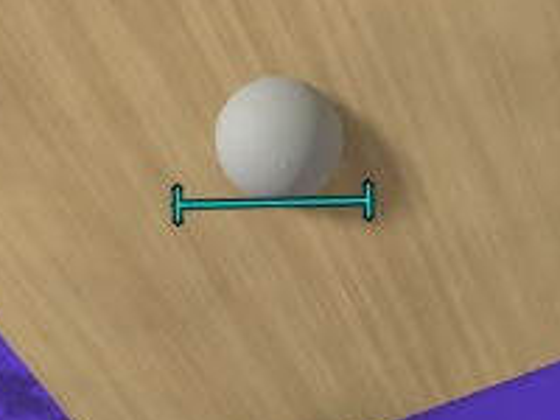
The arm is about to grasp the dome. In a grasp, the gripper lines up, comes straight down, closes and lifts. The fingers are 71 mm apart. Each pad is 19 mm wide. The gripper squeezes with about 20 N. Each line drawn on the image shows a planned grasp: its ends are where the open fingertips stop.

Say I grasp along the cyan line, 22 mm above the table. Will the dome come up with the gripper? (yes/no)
no
